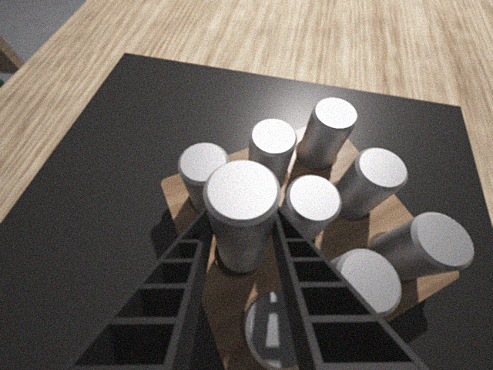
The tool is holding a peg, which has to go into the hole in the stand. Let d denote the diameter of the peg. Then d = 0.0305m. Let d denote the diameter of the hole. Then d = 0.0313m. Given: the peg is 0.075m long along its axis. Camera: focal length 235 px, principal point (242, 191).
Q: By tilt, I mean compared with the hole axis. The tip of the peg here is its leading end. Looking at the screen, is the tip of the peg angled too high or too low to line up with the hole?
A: Too low
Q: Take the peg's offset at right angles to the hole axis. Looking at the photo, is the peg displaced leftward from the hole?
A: No
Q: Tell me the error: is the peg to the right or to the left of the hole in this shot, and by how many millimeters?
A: To the right, 3.7 millimeters
